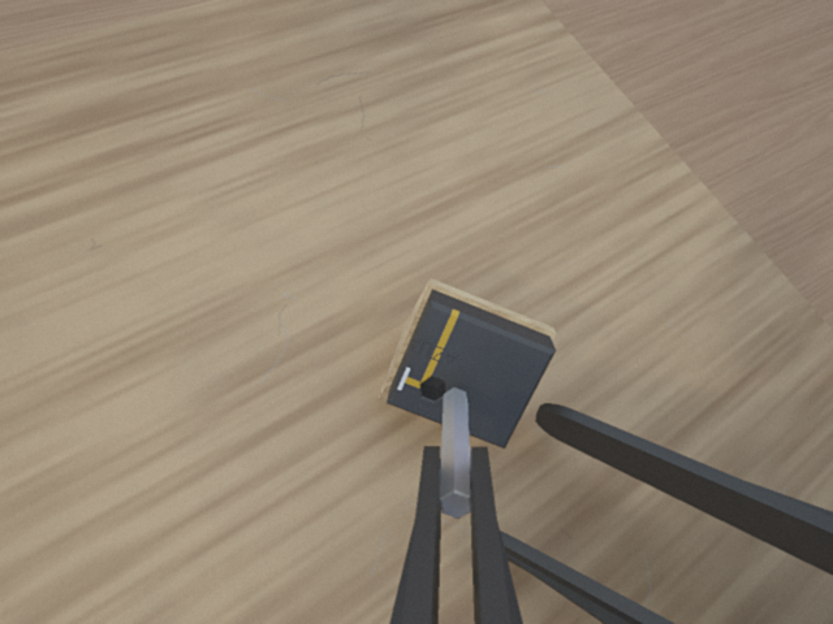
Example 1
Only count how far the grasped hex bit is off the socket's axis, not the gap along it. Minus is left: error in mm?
6.4 mm

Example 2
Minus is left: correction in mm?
-6.4 mm

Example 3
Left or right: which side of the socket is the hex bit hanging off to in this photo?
right
